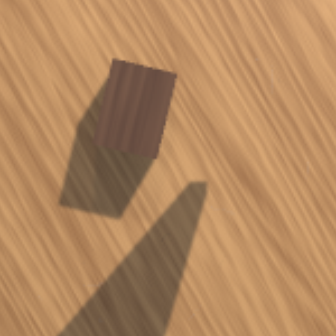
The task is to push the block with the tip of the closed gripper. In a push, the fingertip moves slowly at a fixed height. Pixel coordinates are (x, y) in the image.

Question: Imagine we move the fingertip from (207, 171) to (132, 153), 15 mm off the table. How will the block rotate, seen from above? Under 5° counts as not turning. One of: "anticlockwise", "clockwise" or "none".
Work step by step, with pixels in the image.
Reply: In the image, it goes mostly left.
The center of mass is at (135, 110).
The push's line passes below the center of mass.
Pushing left, below the center of mass, turns it clockwise.
Answer: clockwise
